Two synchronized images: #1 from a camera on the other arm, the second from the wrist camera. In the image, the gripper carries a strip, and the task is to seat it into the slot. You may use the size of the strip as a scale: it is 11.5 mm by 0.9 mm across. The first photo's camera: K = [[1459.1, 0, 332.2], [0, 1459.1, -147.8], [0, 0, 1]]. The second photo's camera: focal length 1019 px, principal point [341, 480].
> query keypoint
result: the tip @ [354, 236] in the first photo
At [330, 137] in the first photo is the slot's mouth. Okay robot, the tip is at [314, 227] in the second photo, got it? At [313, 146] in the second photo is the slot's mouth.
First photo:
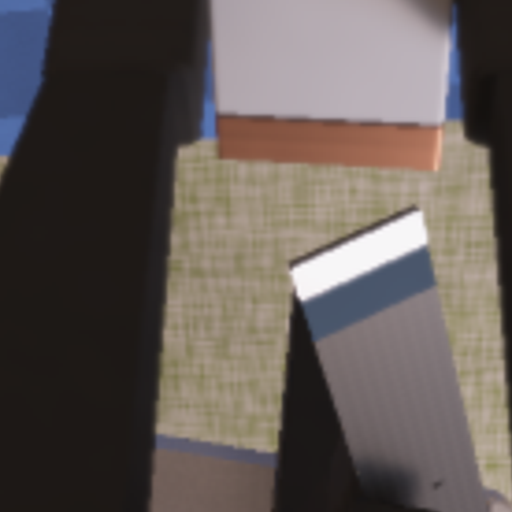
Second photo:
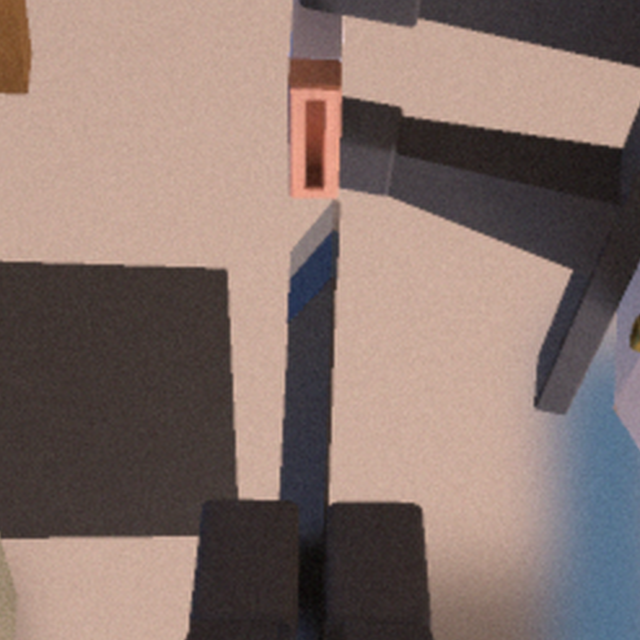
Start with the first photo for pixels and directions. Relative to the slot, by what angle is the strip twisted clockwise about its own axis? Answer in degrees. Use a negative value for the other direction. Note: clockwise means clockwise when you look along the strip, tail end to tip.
25.5
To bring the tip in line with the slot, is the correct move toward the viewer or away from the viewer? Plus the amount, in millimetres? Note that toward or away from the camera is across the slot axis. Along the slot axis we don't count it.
0 mm
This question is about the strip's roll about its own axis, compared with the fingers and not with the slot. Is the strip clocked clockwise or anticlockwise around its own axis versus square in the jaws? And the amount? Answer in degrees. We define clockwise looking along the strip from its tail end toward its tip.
25.3 degrees clockwise
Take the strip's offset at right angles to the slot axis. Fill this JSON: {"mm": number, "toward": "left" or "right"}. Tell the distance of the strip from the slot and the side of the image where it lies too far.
{"mm": 2, "toward": "right"}
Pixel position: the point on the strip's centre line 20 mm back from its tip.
[392, 375]
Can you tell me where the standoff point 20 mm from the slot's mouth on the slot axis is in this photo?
[328, 295]
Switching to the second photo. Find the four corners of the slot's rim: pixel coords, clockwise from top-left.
[305, 101], [323, 102], [322, 188], [304, 187]
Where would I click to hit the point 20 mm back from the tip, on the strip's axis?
[307, 382]
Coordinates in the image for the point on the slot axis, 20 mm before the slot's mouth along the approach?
[309, 269]
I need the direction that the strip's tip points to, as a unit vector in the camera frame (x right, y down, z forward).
[0.03, -0.93, 0.36]
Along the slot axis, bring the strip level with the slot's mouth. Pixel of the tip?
[316, 160]
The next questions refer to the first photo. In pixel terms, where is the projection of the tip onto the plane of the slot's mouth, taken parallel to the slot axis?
[356, 142]
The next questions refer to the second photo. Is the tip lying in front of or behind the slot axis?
behind
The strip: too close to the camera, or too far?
Too far
